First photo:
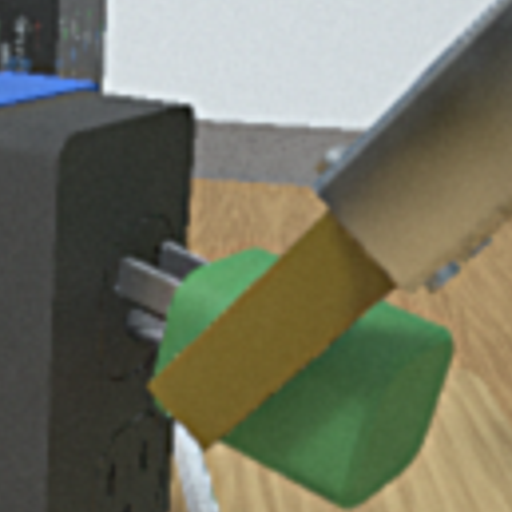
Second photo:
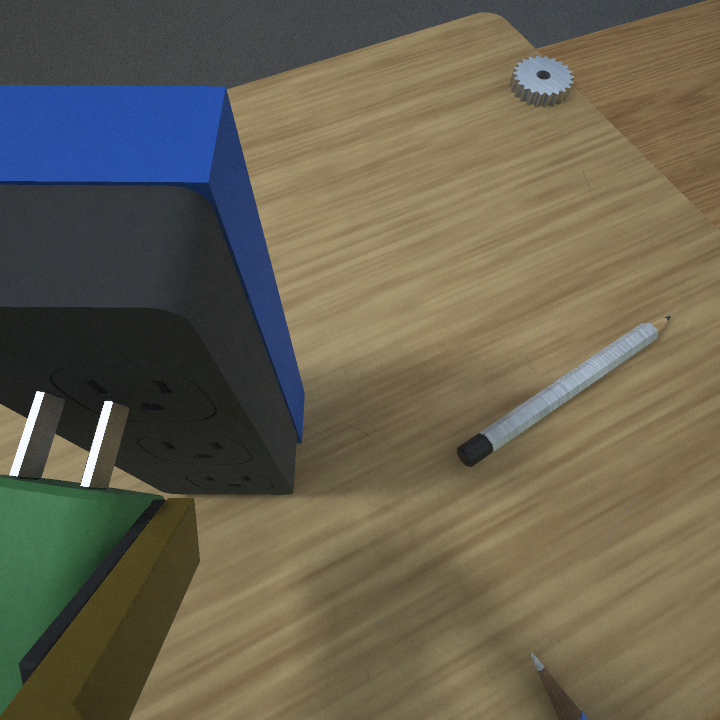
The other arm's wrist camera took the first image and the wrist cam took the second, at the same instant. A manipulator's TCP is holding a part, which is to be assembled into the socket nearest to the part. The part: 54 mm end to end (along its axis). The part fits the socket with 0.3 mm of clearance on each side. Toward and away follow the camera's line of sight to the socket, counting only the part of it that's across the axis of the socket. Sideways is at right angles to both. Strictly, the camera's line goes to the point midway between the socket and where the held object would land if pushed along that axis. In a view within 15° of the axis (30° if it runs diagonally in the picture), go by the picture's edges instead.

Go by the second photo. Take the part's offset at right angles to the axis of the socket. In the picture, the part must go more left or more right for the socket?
More right

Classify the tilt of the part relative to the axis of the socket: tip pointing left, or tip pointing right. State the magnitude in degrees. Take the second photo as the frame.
3° right

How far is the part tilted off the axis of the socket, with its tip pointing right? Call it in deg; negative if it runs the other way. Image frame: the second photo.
3

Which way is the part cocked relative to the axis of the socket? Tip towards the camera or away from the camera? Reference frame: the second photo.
Towards

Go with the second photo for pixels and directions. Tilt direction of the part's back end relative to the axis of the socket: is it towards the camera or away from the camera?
Away
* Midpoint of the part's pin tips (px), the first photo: (136, 291)
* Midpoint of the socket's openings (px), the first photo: (139, 297)
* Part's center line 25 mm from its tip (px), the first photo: (251, 347)
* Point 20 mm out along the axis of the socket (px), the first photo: (237, 319)
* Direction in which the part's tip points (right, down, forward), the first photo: [-0.75, -0.37, 0.54]
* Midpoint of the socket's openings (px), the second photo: (139, 398)
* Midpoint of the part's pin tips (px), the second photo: (99, 403)
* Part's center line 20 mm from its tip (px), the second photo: (68, 510)
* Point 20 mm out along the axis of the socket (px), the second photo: (118, 499)
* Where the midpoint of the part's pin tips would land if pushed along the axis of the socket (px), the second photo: (102, 391)
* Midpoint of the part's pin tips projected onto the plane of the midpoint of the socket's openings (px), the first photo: (124, 288)

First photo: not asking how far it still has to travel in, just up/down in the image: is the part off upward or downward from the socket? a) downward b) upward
b

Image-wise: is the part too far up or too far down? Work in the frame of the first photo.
Too far up
